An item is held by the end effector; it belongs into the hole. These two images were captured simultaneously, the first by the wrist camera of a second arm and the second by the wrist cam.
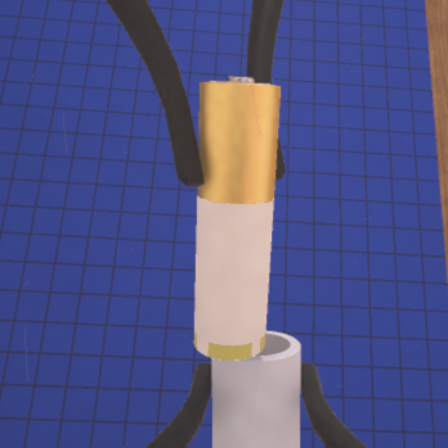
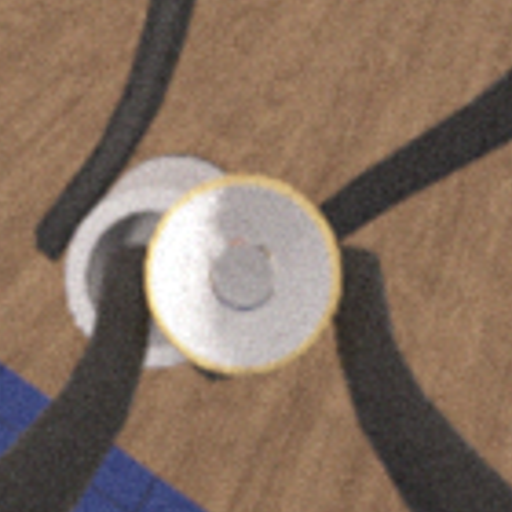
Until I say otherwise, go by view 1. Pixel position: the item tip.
(229, 343)
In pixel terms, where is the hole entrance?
(256, 343)
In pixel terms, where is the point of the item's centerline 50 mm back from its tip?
(237, 150)
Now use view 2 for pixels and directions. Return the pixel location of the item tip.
(243, 240)
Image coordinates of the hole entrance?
(152, 278)
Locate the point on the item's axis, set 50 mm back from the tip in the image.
(243, 263)
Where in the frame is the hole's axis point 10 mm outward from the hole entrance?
(143, 296)
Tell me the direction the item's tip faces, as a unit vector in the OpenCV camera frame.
[-0.01, 0.20, 0.98]
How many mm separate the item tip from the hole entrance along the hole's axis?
4.5 mm
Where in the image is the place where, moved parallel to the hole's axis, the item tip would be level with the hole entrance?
(245, 234)
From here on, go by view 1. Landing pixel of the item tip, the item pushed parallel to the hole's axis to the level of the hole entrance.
(229, 360)
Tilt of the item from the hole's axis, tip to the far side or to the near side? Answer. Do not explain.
Far side
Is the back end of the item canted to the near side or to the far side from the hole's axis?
Near side
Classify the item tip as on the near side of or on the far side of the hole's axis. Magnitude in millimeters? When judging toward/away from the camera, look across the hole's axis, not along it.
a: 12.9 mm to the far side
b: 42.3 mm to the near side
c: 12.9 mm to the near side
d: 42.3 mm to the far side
c
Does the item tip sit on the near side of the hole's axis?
Yes
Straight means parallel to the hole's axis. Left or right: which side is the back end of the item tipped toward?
Right
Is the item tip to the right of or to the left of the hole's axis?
Left
